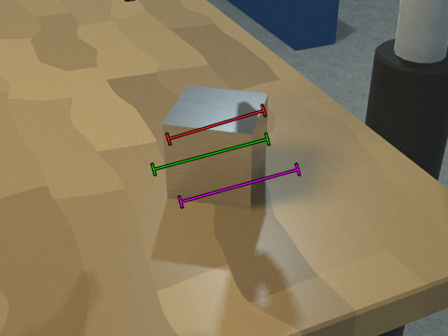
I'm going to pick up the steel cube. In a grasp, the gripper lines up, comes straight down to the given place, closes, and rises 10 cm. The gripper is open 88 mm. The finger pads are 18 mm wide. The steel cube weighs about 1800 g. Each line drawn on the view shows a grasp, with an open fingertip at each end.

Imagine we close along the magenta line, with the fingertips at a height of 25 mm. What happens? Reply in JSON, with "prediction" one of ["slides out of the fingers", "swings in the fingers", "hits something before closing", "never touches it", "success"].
{"prediction": "slides out of the fingers"}
